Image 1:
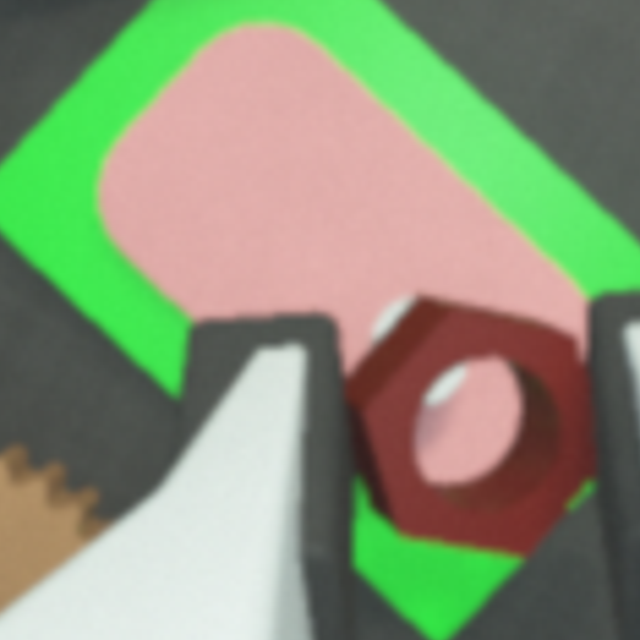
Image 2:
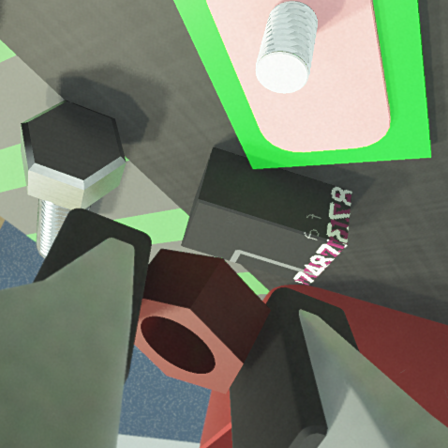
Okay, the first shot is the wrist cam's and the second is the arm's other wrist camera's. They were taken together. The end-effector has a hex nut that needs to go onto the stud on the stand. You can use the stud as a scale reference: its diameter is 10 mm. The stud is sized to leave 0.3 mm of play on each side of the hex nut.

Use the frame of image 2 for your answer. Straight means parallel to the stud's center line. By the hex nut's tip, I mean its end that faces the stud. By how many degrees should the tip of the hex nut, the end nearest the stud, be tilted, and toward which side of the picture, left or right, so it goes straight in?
16° to the left
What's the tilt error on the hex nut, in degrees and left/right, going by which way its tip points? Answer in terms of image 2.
16° right
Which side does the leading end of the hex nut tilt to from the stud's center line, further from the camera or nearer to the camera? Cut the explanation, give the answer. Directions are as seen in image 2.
further
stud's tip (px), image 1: [417, 357]
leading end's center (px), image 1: [450, 411]
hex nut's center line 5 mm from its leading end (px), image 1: [473, 425]
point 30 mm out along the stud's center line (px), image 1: [411, 399]
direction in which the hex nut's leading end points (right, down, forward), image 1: [-0.25, -0.06, 0.97]
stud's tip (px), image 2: [281, 74]
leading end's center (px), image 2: [208, 295]
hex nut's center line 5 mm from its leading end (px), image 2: [190, 324]
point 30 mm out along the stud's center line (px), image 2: [252, 211]
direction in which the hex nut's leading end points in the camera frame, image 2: [0.45, -0.61, 0.65]
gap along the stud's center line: 44.7 mm
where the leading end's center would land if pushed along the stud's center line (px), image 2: [263, 70]
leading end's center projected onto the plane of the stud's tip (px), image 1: [450, 345]
